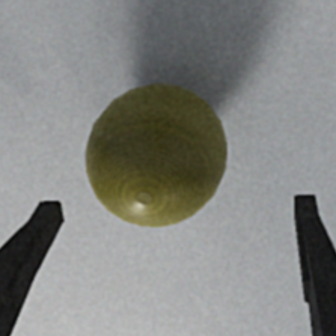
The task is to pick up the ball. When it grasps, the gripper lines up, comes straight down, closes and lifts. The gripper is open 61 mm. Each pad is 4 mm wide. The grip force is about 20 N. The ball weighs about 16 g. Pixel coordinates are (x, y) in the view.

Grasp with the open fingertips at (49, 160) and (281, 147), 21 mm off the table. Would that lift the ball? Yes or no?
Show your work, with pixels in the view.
Way in: clear.
The fingers overlap it by 16 mm from their tips.
Width at the pads: 35 mm
Once gripped, the pads press on it about 10° from head-on.
Weight: about 16 g
Center of mass: (158, 153), 2 mm horizontally from the middle of where it's gripped
The pads can hold that.
Answer: Yes
